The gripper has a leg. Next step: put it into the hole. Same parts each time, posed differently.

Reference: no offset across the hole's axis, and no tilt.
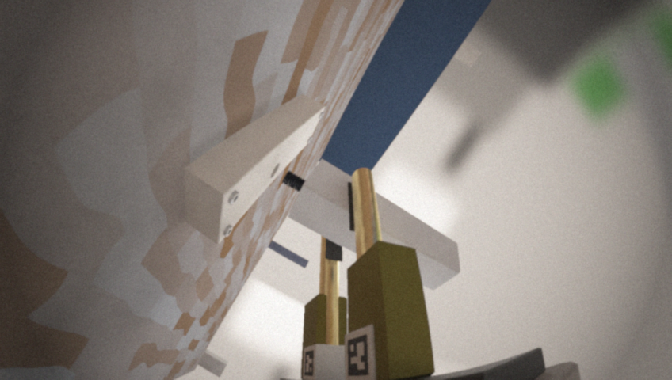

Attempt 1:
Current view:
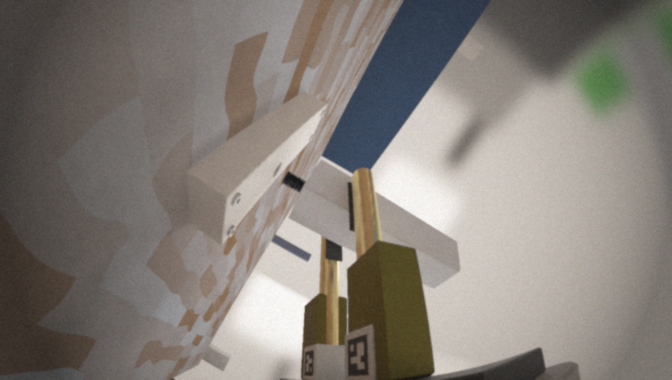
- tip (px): [285, 177]
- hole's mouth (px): [277, 169]
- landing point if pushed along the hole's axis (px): [275, 171]
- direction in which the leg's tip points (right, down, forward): [-0.87, -0.49, -0.06]

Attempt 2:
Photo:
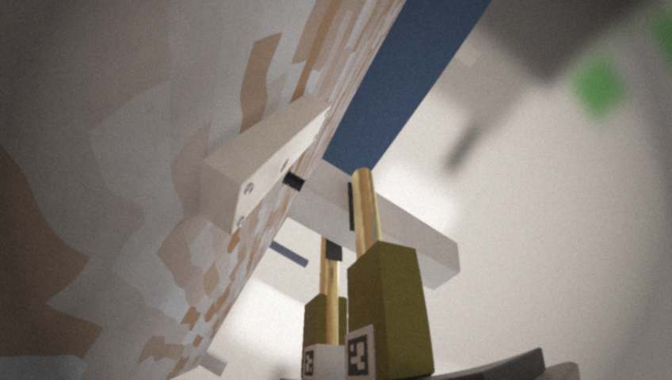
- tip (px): [285, 176]
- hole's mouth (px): [284, 165]
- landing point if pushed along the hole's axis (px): [278, 172]
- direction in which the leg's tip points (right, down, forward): [-0.87, -0.50, -0.05]

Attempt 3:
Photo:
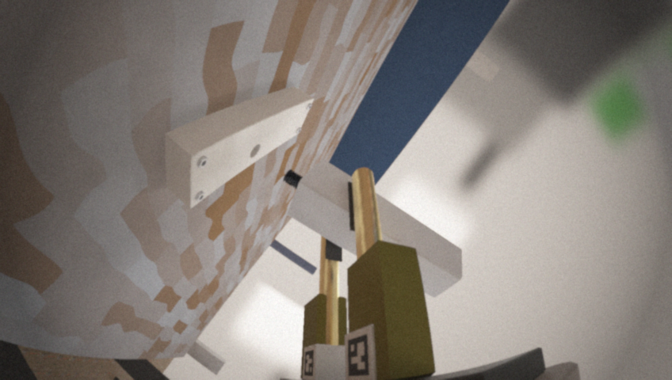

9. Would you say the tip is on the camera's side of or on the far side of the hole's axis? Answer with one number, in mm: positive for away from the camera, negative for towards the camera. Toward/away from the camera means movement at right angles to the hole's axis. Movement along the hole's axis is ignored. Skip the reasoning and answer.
-1.1
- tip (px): [286, 175]
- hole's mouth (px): [255, 151]
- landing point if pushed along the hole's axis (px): [253, 152]
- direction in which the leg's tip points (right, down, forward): [-0.85, -0.52, 0.07]

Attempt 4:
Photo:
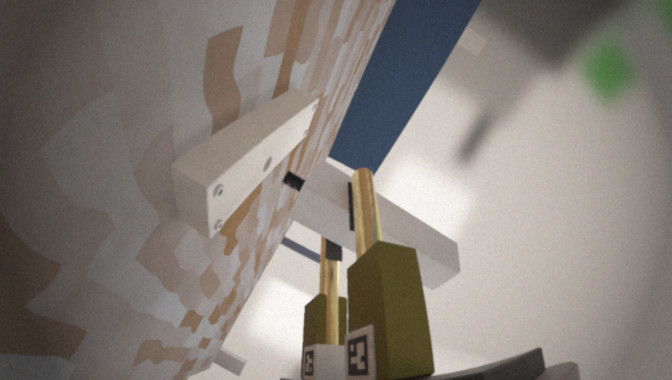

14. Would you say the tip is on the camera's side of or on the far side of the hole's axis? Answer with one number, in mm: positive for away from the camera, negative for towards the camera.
1.3
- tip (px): [285, 176]
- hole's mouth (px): [267, 164]
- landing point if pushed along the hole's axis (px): [267, 166]
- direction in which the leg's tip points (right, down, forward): [-0.87, -0.50, -0.05]

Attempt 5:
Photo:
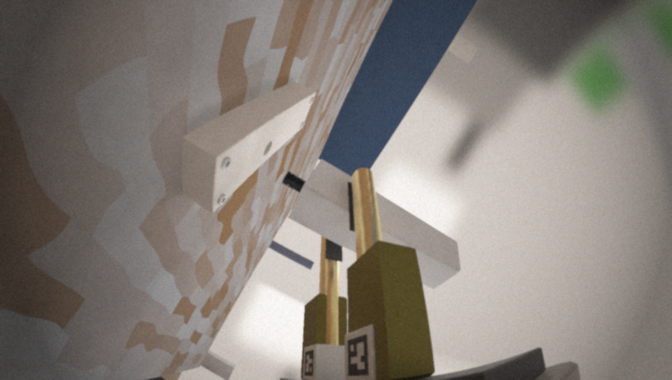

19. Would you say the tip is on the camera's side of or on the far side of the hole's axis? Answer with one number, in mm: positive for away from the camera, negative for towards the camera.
-6.8
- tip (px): [285, 177]
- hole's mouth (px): [268, 148]
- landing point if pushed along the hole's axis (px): [256, 161]
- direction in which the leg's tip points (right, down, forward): [-0.87, -0.49, -0.06]

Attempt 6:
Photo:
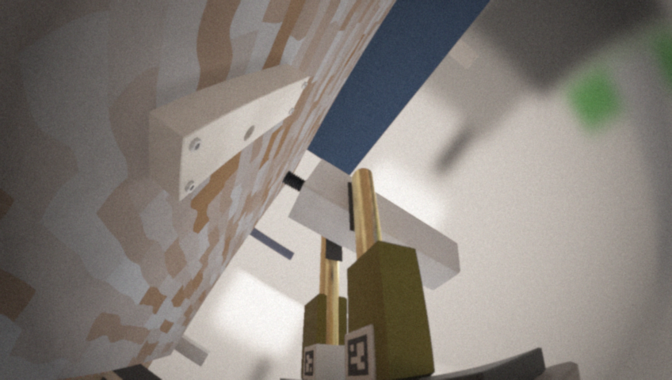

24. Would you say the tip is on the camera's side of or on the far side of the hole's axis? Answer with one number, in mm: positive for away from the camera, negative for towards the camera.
9.3
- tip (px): [285, 176]
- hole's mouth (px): [249, 132]
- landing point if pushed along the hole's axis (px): [245, 149]
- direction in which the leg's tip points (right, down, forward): [-0.87, -0.50, -0.05]

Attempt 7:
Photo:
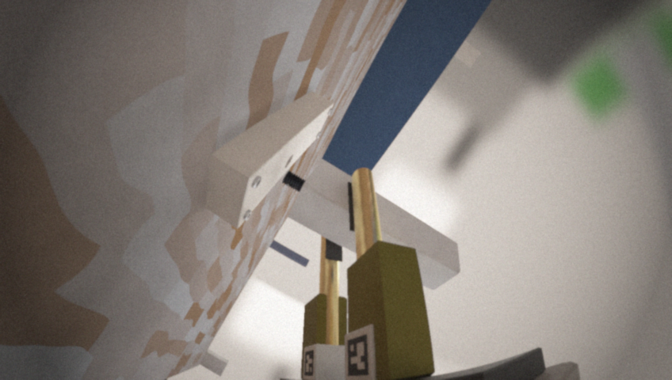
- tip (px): [285, 176]
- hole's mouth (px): [289, 161]
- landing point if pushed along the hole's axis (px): [279, 172]
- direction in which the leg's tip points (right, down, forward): [-0.87, -0.50, -0.05]
